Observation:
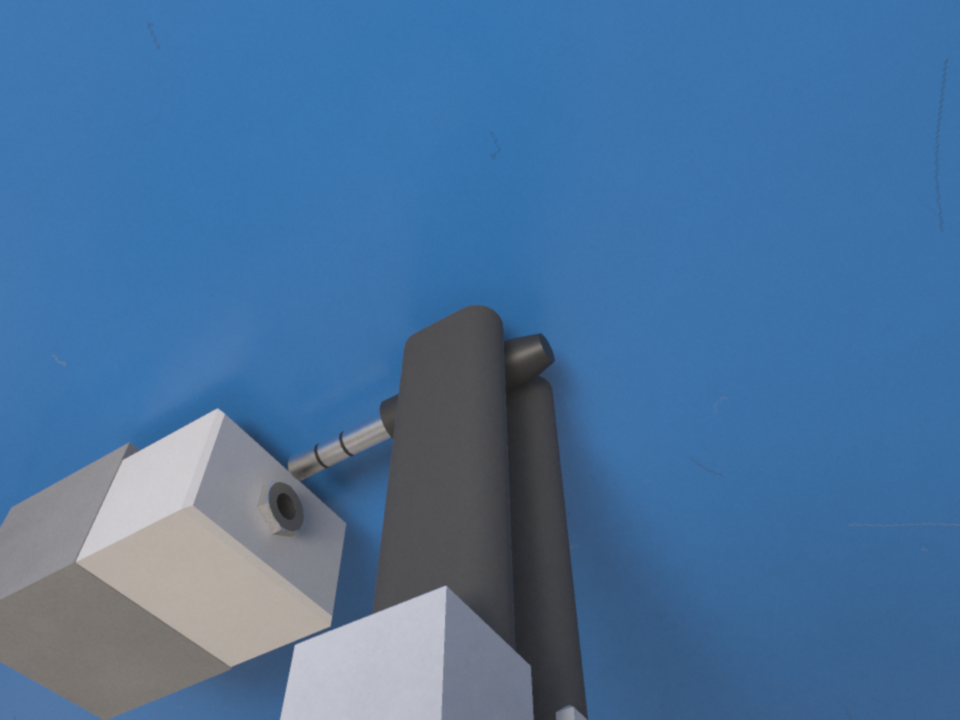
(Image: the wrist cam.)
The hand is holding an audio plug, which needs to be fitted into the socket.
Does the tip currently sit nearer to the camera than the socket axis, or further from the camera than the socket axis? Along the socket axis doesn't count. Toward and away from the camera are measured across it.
Further
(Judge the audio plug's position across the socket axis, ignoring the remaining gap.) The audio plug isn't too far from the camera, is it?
Yes, it is.
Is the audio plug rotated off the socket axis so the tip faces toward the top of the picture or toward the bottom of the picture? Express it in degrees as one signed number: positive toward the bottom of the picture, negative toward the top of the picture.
0
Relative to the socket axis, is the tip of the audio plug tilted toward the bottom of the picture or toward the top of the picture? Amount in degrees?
0°
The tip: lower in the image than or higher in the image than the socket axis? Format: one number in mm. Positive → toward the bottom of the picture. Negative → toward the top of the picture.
-7
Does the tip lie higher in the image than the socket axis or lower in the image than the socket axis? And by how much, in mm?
Higher, 7 mm
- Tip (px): (293, 469)
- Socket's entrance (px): (286, 506)
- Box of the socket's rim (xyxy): [276, 493, 295, 520]
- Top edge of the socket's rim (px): (280, 493)
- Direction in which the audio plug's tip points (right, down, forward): [-0.85, 0.42, 0.33]
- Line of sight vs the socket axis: 55°
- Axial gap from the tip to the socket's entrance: 0 mm
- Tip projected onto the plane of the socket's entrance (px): (293, 469)
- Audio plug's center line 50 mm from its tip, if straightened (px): (465, 385)
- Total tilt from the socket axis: 1°
